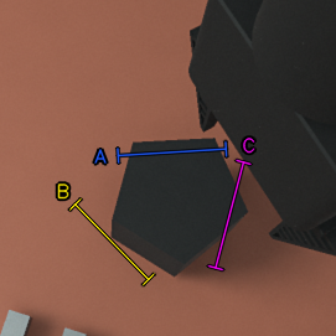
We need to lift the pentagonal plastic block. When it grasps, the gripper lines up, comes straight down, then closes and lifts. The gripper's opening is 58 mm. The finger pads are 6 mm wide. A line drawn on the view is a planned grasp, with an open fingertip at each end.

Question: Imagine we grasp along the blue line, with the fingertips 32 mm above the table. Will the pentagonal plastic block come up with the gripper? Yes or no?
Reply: Yes
